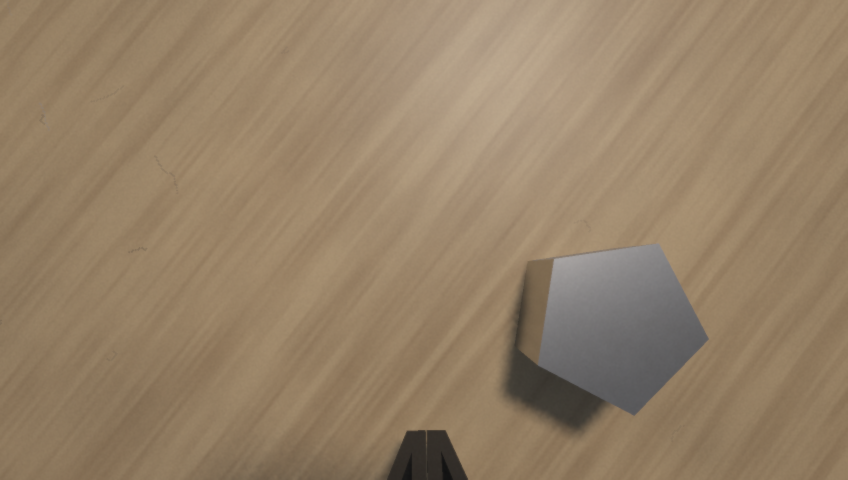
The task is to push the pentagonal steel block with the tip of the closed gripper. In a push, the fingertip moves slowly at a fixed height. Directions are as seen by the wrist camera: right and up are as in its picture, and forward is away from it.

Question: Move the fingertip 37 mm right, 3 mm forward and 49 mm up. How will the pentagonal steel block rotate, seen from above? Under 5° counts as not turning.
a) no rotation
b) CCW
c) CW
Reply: c
